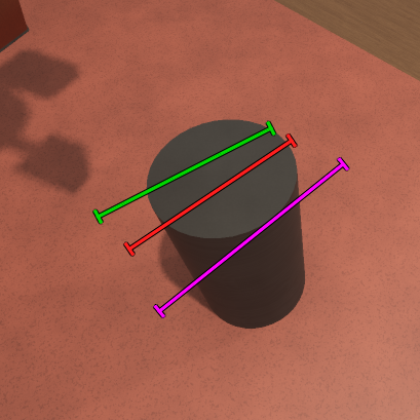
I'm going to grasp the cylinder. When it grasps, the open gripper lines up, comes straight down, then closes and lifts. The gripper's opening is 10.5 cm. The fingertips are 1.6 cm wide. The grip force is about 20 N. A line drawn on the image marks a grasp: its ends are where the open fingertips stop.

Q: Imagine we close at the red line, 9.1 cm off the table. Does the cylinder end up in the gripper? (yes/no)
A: yes
